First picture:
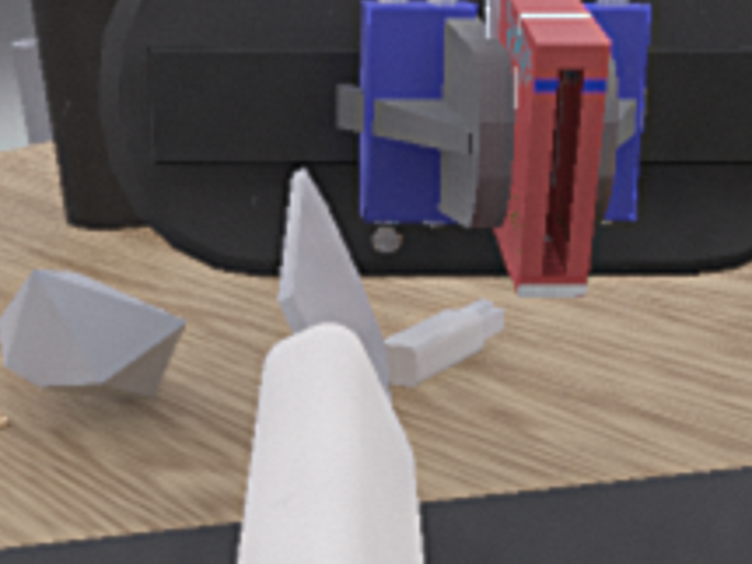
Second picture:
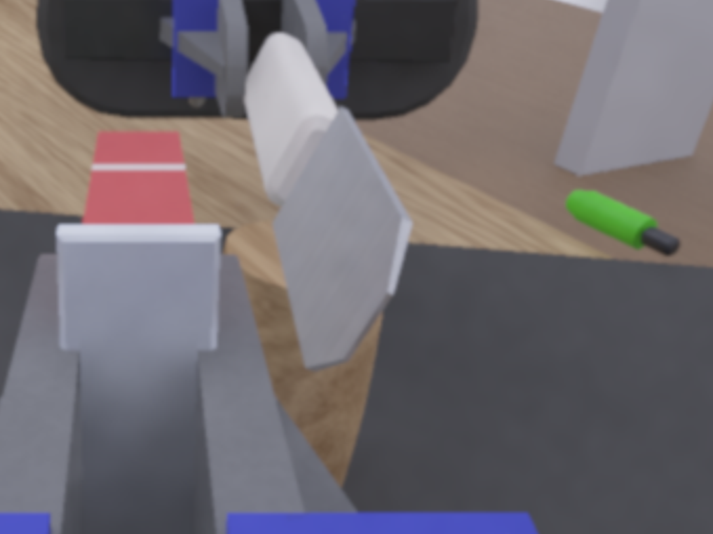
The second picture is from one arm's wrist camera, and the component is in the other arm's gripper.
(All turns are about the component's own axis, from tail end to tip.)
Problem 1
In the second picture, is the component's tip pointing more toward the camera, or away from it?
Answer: toward

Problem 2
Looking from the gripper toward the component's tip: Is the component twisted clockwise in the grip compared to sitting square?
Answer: no

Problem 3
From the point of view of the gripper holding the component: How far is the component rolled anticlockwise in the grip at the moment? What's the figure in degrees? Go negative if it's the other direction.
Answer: 25

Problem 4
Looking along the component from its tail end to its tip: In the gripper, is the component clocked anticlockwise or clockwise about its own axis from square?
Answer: anticlockwise
